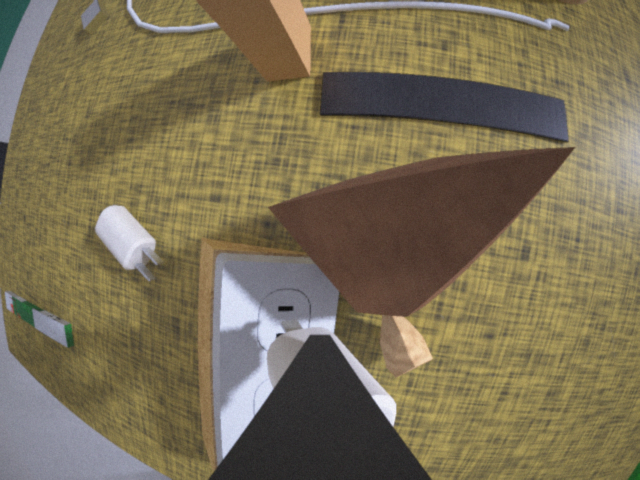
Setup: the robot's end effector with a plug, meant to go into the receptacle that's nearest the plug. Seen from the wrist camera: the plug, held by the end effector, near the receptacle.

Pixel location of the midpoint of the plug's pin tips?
(288, 336)
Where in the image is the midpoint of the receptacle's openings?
(284, 322)
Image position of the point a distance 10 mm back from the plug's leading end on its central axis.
(296, 349)
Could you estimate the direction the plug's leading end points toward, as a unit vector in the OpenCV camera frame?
[-0.36, -0.20, 0.91]
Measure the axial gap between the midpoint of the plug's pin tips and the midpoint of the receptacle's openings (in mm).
17.7
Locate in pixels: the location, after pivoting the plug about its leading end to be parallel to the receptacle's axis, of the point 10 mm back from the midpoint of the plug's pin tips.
(299, 346)
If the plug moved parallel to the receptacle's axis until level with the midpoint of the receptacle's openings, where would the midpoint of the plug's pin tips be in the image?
(273, 320)
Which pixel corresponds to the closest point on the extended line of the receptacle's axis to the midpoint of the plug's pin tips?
(301, 337)
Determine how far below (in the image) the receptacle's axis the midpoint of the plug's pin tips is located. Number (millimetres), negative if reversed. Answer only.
-1.8
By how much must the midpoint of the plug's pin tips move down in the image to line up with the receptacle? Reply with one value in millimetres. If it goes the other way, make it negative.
1.8
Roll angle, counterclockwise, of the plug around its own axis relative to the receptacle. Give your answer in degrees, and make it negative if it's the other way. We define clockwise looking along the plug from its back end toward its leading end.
9
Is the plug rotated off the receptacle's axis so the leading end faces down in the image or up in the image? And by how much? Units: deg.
5° up
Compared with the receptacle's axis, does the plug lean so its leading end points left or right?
Right
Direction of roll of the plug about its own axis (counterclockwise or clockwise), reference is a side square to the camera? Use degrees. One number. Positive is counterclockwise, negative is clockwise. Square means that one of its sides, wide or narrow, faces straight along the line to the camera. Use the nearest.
-23
